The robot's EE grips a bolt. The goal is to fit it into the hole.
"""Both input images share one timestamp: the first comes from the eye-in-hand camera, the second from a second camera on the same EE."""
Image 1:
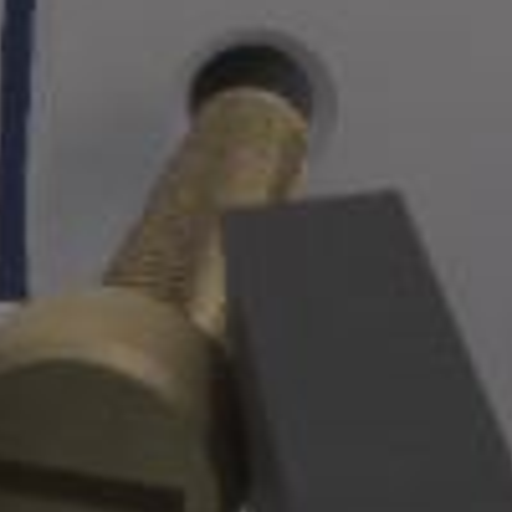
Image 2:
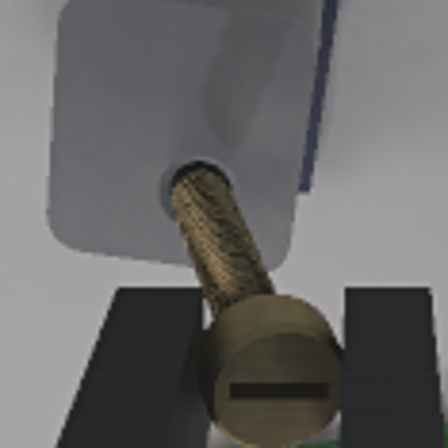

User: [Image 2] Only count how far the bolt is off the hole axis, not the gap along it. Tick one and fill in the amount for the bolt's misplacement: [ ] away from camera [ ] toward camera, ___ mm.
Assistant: Toward camera, 1.2 mm
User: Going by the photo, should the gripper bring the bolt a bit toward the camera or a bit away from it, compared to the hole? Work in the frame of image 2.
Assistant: A bit away from the camera, 1.2 mm.
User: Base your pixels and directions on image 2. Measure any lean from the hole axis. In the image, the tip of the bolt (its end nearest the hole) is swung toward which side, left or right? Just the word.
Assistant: left
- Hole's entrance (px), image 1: x=252, y=109
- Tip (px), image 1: x=250, y=144
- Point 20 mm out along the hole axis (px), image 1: x=287, y=215
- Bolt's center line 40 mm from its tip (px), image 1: x=118, y=408
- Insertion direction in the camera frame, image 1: [0.02, -0.21, 0.98]
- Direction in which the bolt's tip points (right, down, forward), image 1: [0.29, -0.23, 0.93]
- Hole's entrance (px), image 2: x=199, y=193
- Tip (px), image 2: x=200, y=197
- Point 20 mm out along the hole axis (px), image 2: x=181, y=261
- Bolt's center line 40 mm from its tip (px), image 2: x=261, y=346
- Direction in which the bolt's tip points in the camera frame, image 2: [-0.27, -0.44, 0.86]
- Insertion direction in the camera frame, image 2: [0.00, -0.45, 0.89]
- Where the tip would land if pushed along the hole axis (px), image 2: x=203, y=186
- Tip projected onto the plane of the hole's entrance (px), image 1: x=244, y=127
